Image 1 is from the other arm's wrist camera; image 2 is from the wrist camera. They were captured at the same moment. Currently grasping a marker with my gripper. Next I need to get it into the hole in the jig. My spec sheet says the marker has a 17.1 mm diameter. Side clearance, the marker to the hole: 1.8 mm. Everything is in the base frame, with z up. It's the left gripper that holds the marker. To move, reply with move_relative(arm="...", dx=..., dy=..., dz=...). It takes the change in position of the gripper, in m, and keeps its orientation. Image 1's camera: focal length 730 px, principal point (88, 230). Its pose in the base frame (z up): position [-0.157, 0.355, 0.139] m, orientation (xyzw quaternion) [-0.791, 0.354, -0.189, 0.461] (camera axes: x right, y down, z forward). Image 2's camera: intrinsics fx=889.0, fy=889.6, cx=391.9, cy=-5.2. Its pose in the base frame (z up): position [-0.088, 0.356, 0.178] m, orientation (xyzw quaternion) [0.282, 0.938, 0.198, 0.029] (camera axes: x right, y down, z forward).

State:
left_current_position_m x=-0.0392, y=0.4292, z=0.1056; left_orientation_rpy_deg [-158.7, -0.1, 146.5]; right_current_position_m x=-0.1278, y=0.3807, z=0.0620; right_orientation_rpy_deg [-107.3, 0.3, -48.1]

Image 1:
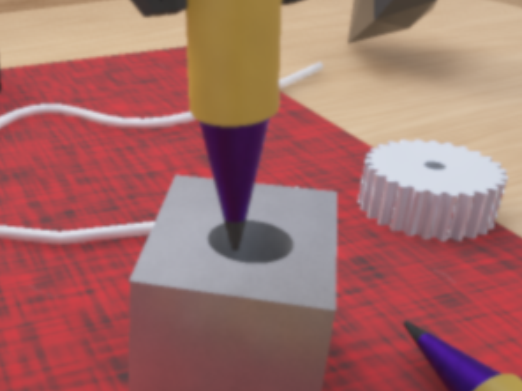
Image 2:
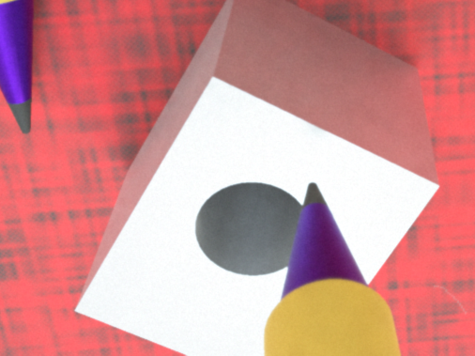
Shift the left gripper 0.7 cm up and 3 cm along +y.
move_relative(arm="left", dx=0.0000, dy=0.0300, dz=0.0070)

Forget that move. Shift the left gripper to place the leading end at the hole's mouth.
move_relative(arm="left", dx=0.0177, dy=0.0064, dz=-0.0085)

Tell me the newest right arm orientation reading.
[-107.3, 0.3, -48.1]
